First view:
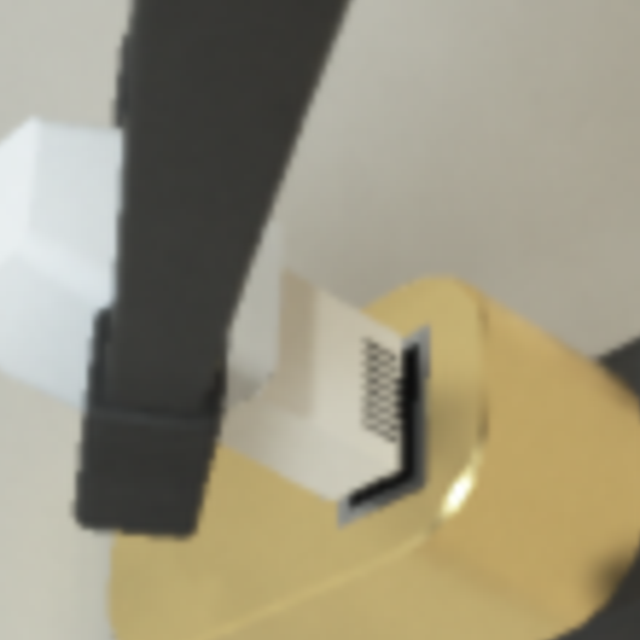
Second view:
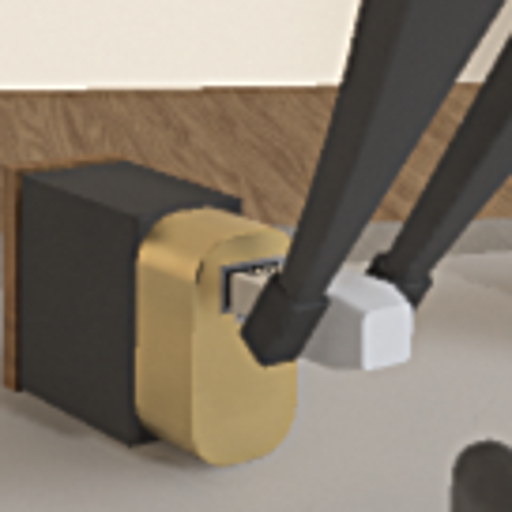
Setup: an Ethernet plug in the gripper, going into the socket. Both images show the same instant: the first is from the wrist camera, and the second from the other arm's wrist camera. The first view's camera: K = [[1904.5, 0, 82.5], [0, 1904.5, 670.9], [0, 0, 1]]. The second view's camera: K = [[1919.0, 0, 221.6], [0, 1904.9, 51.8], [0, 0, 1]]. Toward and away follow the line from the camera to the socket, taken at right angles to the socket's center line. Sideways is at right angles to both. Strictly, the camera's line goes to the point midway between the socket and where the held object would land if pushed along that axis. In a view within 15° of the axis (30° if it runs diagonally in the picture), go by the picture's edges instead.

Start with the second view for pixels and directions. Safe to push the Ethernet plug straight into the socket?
Yes. It's lined up and straight, so slide it straight in.
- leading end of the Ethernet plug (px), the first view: [369, 419]
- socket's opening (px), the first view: [384, 426]
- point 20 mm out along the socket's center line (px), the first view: [182, 317]
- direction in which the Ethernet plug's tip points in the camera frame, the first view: [0.79, 0.31, 0.53]
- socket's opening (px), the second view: [251, 284]
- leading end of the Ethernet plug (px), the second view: [256, 287]
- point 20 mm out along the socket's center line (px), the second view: [322, 311]
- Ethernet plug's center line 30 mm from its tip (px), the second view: [366, 329]
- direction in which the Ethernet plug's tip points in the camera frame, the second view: [-0.59, -0.14, 0.79]
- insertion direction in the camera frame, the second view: [-0.59, -0.14, 0.79]
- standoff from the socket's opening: 1 mm
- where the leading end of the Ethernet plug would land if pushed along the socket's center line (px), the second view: [251, 285]
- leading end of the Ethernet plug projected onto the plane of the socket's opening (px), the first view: [383, 426]
